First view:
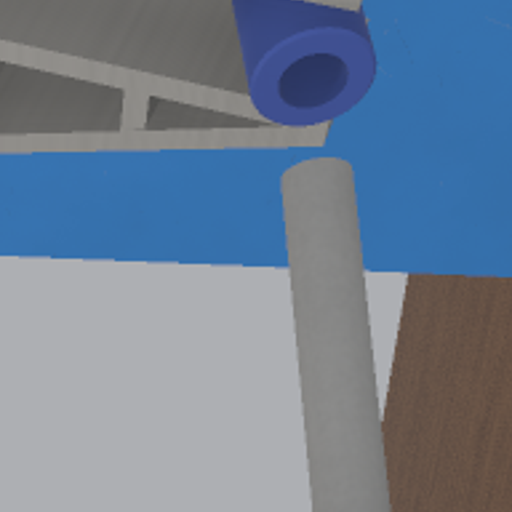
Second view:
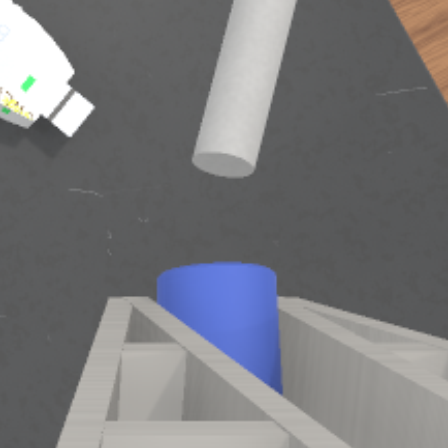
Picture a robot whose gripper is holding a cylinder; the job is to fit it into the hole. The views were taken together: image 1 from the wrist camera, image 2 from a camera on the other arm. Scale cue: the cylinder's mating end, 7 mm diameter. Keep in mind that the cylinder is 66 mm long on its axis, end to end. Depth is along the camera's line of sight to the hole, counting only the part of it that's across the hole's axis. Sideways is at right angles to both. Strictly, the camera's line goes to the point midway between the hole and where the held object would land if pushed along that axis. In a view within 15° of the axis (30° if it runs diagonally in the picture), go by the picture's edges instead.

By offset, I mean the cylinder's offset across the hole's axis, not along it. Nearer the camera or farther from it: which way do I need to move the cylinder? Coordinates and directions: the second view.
Farther from it.

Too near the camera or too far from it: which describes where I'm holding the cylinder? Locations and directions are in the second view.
Too near the camera.
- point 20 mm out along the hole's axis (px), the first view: [345, 221]

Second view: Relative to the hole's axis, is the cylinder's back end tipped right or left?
right
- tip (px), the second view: [222, 165]
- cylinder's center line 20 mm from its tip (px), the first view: [335, 359]
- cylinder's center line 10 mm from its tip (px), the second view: [242, 87]
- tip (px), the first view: [316, 175]
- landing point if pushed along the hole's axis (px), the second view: [227, 271]
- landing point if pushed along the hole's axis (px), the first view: [297, 89]
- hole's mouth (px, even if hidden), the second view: [215, 274]
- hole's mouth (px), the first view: [313, 81]

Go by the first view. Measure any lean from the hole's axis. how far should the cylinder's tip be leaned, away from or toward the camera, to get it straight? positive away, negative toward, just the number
+15°

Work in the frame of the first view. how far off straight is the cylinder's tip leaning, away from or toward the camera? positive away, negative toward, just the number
-15°

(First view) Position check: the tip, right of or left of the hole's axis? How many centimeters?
left, 0.17 cm
